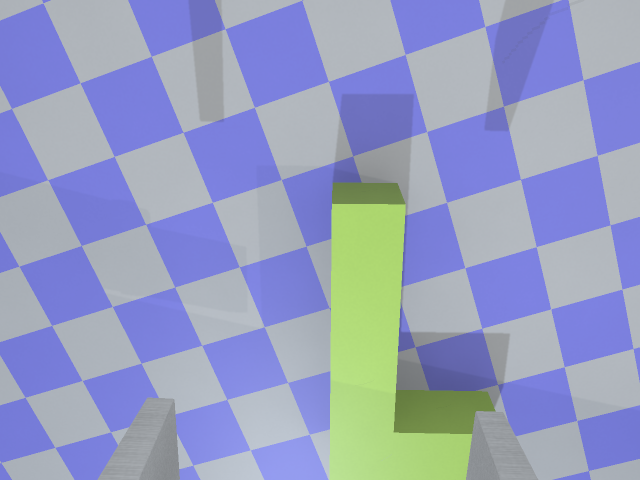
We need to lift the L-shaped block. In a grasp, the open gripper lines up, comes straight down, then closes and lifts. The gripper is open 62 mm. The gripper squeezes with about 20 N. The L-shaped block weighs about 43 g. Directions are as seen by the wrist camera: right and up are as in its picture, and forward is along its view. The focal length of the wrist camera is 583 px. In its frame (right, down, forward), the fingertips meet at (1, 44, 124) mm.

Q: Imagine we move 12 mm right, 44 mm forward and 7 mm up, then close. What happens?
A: It's held firmly, and lifts cleanly.
